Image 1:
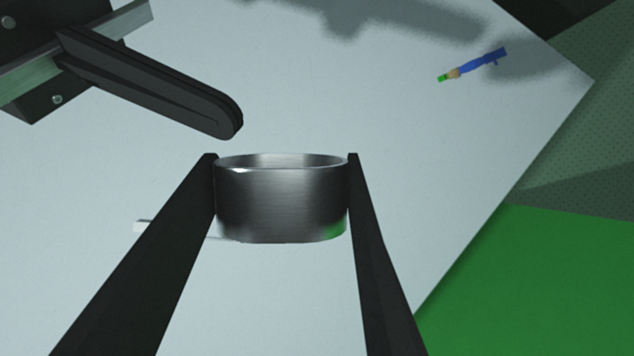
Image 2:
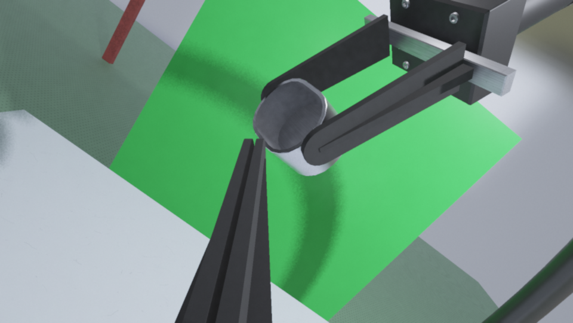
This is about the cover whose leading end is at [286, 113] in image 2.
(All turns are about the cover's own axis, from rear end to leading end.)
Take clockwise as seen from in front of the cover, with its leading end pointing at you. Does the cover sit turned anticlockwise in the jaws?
Yes
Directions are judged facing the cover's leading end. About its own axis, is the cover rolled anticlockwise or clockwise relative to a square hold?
Anticlockwise
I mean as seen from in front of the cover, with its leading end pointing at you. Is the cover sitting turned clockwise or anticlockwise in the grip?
Anticlockwise
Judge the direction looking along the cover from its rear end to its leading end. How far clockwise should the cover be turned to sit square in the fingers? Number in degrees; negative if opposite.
-2.6
